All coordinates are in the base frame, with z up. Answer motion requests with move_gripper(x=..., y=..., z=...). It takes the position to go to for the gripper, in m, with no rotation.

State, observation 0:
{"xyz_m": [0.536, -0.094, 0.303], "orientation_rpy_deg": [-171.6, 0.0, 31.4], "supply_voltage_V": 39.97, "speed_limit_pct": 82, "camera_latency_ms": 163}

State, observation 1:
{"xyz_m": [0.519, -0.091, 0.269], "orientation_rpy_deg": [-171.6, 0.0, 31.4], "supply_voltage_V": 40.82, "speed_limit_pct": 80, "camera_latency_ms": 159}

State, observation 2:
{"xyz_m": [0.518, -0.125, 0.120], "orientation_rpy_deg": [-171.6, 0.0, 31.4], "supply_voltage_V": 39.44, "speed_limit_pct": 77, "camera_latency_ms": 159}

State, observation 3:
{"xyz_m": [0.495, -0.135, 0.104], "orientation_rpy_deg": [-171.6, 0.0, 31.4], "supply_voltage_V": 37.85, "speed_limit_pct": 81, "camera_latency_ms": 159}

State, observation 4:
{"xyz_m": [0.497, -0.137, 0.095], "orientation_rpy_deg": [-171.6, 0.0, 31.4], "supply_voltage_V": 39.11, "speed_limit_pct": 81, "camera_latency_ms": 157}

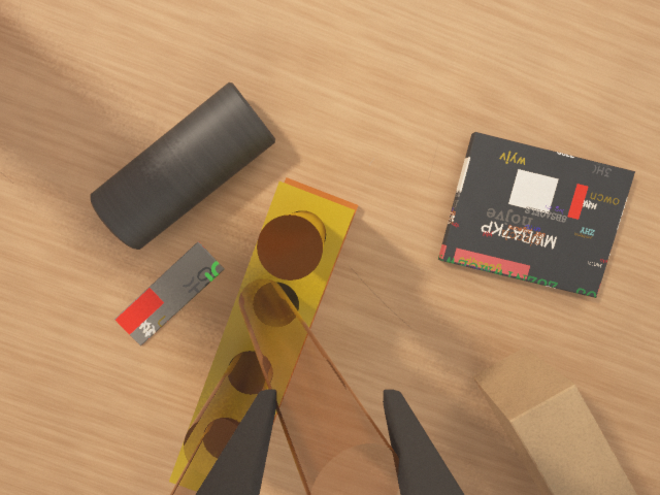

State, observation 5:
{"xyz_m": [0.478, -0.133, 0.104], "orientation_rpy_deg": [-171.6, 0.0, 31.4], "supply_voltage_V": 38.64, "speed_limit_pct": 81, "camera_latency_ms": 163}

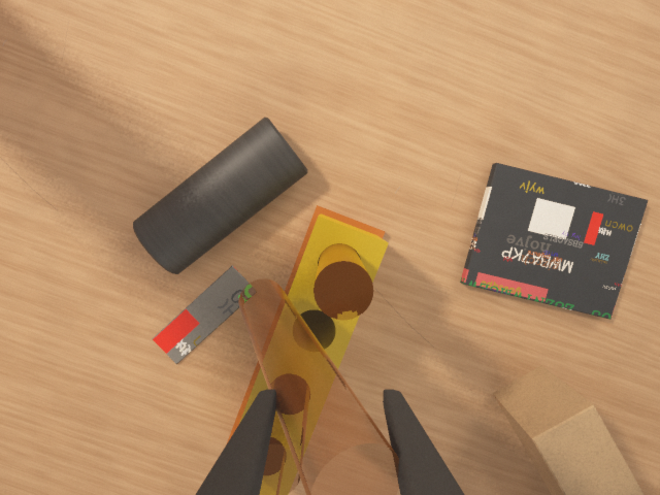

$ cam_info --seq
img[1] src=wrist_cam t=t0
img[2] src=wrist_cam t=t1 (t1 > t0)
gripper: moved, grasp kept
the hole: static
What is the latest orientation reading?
[-171.6, 0.0, 31.4]
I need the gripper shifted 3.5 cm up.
move_gripper(x=0.478, y=-0.133, z=0.139)
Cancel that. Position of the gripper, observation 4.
[0.497, -0.137, 0.095]
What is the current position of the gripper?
[0.478, -0.133, 0.104]
